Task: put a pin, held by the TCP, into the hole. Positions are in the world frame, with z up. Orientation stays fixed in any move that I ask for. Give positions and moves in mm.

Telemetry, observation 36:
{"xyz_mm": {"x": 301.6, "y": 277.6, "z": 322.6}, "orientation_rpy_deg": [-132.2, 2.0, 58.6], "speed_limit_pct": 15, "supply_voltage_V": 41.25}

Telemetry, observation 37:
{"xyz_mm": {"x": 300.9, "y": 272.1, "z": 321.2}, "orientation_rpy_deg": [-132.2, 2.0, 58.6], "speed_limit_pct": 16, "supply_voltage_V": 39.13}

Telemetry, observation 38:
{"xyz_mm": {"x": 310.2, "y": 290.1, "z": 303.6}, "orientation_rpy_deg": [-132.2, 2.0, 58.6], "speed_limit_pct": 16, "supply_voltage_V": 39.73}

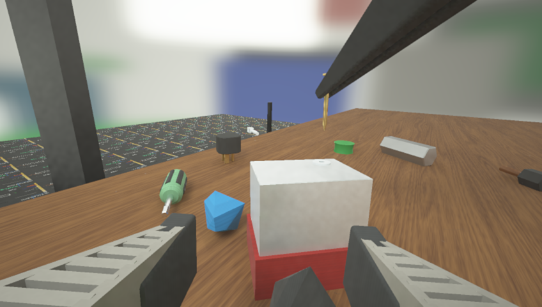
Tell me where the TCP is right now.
{"x": 310.2, "y": 290.1, "z": 303.6}
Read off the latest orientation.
[-132.2, 2.0, 58.6]
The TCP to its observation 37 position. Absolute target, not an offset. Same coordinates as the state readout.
{"x": 300.9, "y": 272.1, "z": 321.2}
